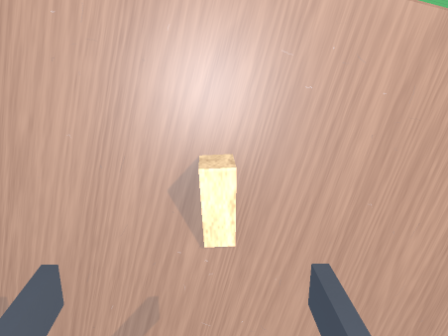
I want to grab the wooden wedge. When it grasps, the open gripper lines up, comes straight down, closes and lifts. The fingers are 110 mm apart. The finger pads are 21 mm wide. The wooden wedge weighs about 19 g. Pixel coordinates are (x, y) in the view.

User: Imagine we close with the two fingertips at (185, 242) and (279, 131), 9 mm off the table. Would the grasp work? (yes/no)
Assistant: no
